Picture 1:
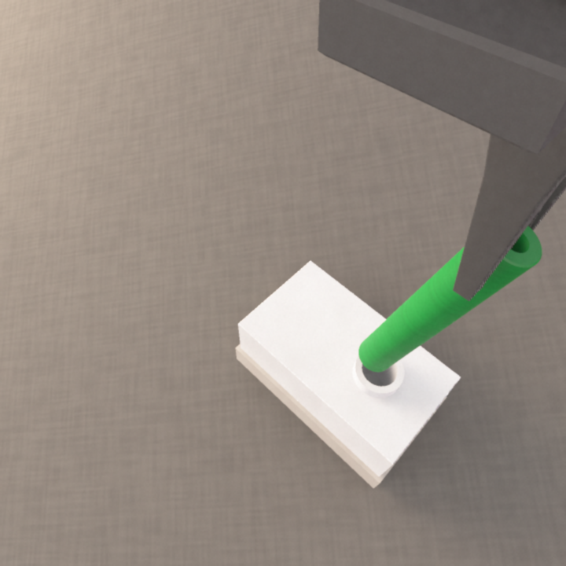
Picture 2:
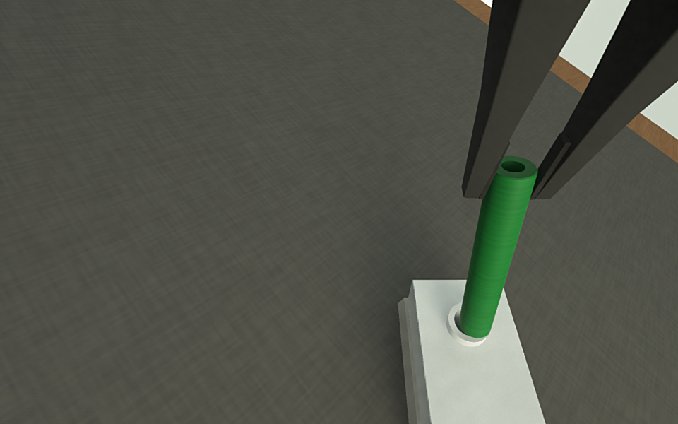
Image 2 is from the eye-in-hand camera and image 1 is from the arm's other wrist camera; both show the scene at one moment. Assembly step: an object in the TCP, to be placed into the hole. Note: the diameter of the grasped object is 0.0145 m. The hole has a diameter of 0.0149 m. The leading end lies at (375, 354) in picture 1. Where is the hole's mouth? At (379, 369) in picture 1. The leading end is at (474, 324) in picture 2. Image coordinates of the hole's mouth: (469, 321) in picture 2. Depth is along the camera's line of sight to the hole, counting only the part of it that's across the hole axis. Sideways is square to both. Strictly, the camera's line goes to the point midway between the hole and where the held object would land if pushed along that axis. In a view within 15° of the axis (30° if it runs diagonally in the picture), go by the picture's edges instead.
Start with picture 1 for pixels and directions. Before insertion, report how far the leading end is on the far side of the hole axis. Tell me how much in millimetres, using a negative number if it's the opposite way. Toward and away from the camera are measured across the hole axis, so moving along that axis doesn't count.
+1.3
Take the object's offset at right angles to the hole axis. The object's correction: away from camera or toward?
Toward the camera.
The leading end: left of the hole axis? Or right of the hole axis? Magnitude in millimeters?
4.3 mm left
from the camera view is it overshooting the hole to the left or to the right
to the left
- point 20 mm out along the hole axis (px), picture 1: (390, 349)
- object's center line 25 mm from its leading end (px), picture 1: (402, 332)
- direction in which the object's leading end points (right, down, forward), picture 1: [-0.21, 0.45, 0.87]
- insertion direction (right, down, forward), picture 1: [-0.03, 0.54, 0.84]
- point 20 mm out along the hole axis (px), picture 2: (480, 303)
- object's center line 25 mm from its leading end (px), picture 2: (482, 290)
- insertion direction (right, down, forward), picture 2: [0.02, 0.65, 0.76]
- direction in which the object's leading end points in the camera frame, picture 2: [0.09, 0.78, 0.62]
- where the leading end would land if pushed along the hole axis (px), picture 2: (470, 330)
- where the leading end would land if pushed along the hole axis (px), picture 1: (371, 361)
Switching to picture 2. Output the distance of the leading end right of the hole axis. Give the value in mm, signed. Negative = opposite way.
+2.5
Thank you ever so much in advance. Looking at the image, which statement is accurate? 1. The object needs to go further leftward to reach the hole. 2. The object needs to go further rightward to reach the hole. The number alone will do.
1
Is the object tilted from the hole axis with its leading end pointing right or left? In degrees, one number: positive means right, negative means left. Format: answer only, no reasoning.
+10
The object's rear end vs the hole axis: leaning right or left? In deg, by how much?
10° left
